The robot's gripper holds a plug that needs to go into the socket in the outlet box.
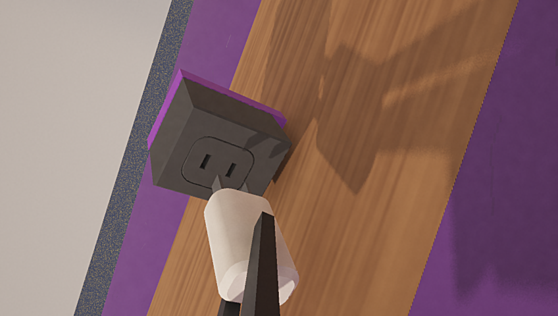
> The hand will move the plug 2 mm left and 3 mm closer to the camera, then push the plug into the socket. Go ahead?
Not yet. Tilt the plug's rear end 3° right, pivoting on its tip. Turn it 3° clockwise, as seen from its rear end. Then make that move, and slide it straight in.
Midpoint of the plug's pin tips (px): [229, 184]
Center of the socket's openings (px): [218, 166]
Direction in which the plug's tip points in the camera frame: [-0.26, -0.49, 0.83]
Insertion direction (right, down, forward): [-0.30, -0.46, 0.83]
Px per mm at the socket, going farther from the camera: 1.9
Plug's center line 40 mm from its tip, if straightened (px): [252, 243]
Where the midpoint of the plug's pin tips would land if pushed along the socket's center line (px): [224, 169]
